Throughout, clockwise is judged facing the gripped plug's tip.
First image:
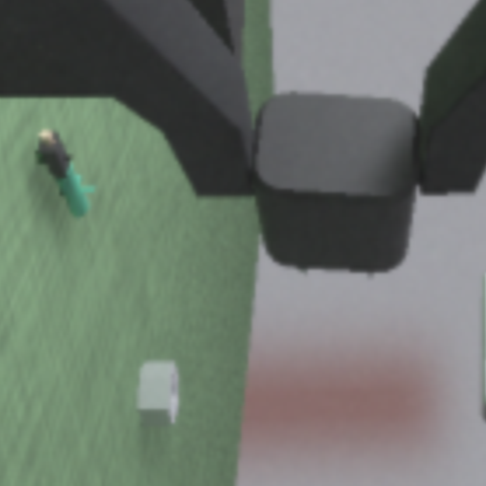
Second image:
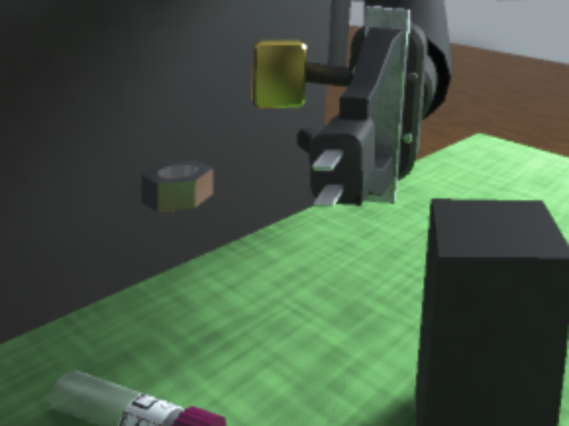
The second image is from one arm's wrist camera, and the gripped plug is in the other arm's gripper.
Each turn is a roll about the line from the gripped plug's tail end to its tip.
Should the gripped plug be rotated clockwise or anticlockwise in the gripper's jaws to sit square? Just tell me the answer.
clockwise
